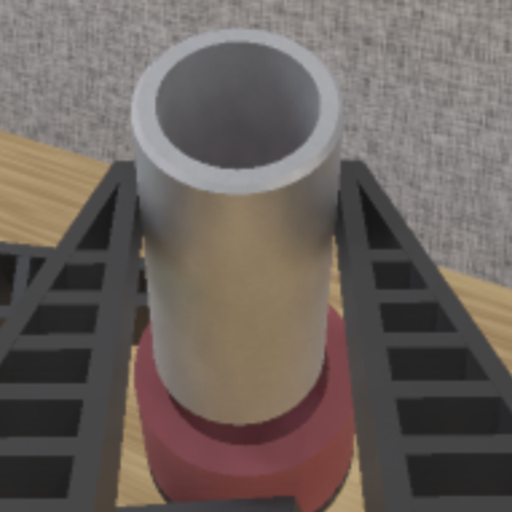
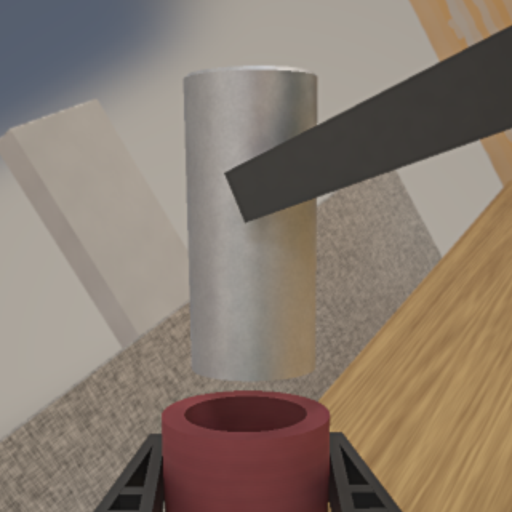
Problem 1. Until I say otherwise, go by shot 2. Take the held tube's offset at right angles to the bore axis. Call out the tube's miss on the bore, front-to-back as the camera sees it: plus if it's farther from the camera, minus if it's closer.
-0.9 mm

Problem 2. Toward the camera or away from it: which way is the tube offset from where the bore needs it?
Toward

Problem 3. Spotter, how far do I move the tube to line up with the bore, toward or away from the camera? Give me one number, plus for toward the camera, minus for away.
-0.9 mm

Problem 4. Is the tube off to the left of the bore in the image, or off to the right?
It's off to the right.
